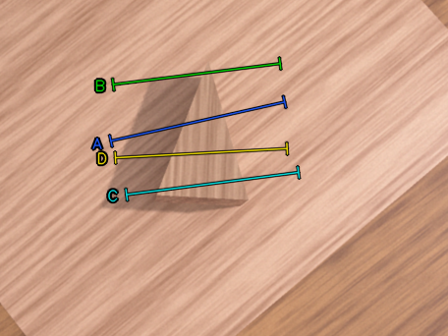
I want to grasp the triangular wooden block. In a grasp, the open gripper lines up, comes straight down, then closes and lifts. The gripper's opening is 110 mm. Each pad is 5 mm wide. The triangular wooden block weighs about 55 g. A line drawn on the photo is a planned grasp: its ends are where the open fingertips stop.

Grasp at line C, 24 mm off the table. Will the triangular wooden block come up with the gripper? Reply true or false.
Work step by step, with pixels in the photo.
Open fingertips: (126, 194) and (298, 172)
Way in: clear.
The fingers overlap it by 14 mm from their tips.
Width at the pads: 50 mm
Once gripped, the pads press on it about 20° from head-on.
Weight: about 55 g
Center of mass: (201, 156), 20 mm horizontally from the middle of where it's gripped
The pads can hold that.
Answer: true
